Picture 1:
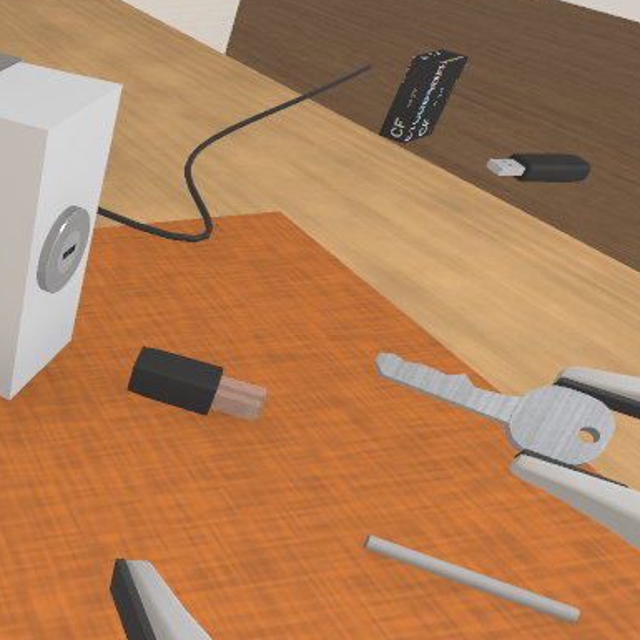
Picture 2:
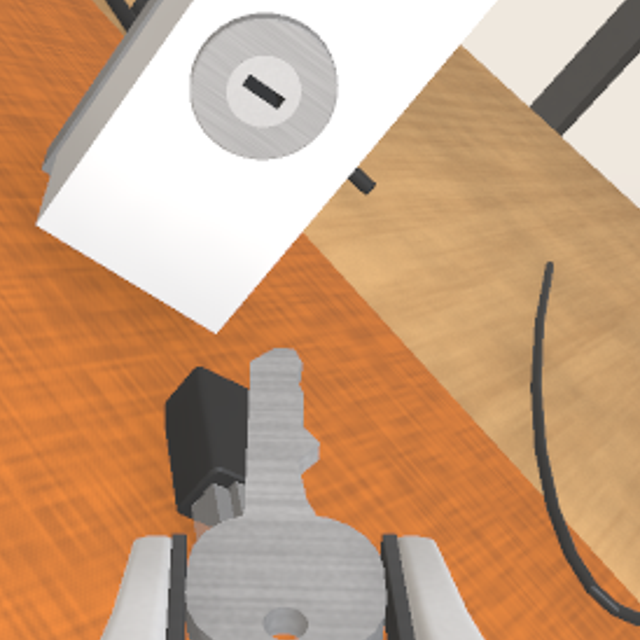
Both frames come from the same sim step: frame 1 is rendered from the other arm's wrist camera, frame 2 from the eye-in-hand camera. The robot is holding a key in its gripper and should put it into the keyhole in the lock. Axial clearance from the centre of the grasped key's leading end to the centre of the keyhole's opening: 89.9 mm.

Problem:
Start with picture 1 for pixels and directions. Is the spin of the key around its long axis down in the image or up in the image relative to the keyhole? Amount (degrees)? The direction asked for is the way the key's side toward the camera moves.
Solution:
36 deg down
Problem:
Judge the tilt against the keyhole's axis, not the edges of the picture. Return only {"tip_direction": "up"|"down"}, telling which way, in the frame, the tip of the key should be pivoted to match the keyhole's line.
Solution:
{"tip_direction": "down"}
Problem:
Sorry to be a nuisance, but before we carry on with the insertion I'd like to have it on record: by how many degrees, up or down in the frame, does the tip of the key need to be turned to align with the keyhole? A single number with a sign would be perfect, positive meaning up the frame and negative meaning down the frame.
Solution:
-2°
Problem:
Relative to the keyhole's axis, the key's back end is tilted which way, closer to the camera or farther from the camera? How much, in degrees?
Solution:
1 deg closer
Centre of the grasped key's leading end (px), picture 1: [377, 357]
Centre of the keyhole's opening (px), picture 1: [68, 252]
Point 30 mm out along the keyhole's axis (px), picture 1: [159, 283]
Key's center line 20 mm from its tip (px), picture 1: [462, 390]
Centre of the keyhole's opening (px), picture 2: [263, 91]
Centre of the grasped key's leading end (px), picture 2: [283, 356]
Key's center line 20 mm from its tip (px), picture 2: [284, 458]
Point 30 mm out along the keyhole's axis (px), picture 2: [268, 157]
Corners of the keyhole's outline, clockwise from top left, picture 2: [249, 73], [285, 98], [277, 109], [241, 85]
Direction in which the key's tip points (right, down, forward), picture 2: [0.05, -0.52, 0.85]
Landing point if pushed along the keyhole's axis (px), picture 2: [264, 91]
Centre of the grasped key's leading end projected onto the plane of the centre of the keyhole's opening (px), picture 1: [69, 251]
